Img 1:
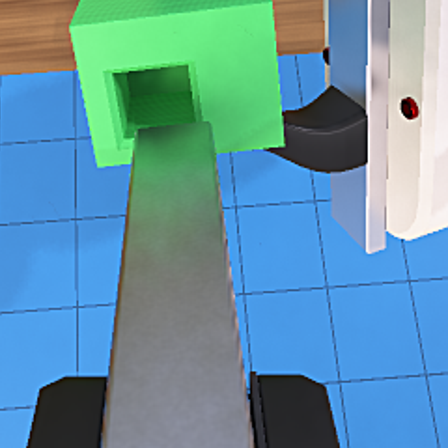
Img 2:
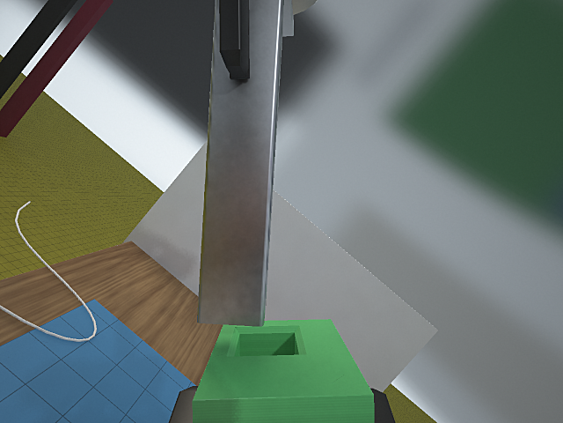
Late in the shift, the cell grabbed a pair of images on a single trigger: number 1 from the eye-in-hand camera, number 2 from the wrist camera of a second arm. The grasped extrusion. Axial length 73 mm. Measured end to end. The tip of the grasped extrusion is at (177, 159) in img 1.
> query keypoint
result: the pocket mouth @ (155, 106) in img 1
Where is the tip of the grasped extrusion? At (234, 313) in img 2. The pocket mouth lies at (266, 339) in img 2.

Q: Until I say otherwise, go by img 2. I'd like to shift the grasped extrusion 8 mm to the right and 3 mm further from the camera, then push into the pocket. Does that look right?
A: No. Swing the grasped extrusion's rear end 4.0° to the left, pivoting on its tip. Then make that move, and push it straight in.
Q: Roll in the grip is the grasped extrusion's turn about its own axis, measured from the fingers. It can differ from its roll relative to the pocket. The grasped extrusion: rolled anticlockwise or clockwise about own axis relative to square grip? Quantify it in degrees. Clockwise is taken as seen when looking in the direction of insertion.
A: Anticlockwise, 5.9°
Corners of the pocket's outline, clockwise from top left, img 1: (111, 76), (188, 67), (197, 134), (123, 143)
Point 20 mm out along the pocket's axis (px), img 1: (151, 162)
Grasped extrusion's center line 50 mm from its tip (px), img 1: (180, 361)
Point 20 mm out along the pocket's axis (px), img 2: (266, 261)
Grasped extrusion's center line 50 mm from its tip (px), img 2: (246, 107)
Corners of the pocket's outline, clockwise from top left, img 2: (239, 328), (294, 327), (299, 351), (233, 353)
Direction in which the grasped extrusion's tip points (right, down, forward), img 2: [-0.06, 1.00, 0.02]
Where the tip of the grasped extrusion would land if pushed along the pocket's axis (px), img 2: (234, 345)
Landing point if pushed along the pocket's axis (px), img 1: (177, 137)
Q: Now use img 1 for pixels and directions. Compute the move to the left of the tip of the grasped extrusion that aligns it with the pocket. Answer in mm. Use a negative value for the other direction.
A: 5
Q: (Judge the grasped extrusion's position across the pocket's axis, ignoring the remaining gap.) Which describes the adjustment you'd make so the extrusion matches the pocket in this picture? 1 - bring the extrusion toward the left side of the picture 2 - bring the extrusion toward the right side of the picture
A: 1
